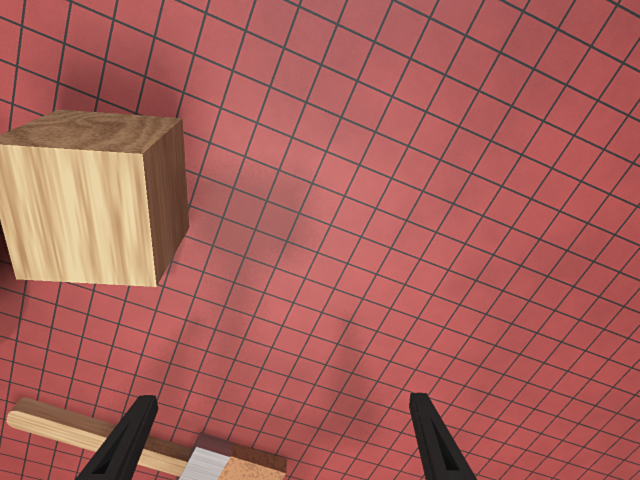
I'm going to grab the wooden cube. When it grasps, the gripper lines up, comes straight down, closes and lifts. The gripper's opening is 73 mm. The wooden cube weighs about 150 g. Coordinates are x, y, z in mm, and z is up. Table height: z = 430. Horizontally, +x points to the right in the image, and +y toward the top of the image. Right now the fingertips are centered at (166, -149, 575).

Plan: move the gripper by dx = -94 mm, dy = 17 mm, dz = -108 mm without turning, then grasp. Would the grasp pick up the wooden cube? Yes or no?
Yes

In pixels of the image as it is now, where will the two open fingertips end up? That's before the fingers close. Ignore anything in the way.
(22, 203) and (175, 202)

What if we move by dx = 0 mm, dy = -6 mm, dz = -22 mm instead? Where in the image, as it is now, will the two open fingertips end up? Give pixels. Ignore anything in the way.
(179, 364) and (396, 362)

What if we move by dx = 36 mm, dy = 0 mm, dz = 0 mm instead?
(281, 401) and (532, 398)

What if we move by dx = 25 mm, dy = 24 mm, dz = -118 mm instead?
(273, 181) and (422, 180)

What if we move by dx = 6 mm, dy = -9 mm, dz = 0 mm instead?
(182, 424) and (426, 422)
